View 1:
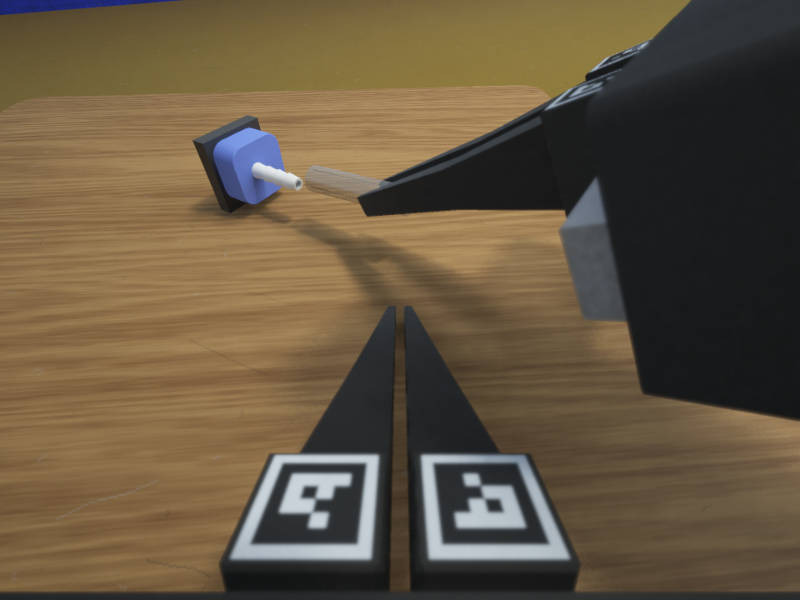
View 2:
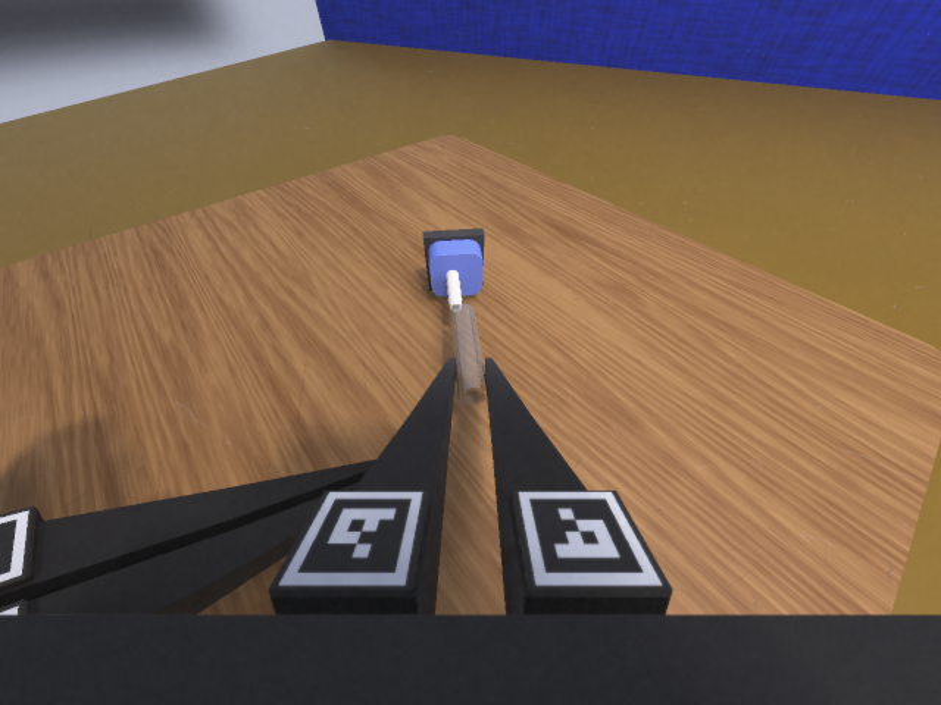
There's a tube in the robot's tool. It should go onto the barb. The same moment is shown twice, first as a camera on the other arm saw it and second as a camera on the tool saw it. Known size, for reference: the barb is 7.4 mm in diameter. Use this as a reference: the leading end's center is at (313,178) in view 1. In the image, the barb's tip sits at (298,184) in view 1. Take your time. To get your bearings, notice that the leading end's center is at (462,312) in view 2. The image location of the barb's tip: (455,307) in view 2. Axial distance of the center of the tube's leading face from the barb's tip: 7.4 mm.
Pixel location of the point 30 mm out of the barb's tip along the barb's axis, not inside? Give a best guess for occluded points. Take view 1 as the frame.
(351,202)
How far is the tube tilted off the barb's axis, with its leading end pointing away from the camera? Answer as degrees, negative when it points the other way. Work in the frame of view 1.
3
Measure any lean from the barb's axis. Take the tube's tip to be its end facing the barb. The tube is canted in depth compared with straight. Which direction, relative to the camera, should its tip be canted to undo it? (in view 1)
Toward the camera
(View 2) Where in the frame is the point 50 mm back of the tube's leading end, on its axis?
(473,396)
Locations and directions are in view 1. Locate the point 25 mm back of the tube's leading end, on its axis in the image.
(357,189)
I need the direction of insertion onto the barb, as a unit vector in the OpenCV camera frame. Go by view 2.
[-0.10, -0.78, 0.62]
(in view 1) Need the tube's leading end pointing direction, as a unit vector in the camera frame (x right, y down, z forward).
[-0.86, -0.32, 0.39]
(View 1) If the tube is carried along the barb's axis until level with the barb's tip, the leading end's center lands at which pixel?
(300,174)
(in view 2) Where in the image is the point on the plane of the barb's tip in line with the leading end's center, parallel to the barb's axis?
(461,301)
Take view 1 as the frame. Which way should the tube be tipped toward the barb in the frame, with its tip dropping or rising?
rising
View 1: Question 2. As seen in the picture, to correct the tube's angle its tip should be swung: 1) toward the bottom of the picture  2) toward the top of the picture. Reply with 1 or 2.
2
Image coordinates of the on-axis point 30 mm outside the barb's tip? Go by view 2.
(460,353)
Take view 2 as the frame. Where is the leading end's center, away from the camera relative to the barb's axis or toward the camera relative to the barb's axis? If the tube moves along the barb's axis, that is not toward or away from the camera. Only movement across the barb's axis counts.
Toward
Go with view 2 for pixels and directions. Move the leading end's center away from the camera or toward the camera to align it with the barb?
Away
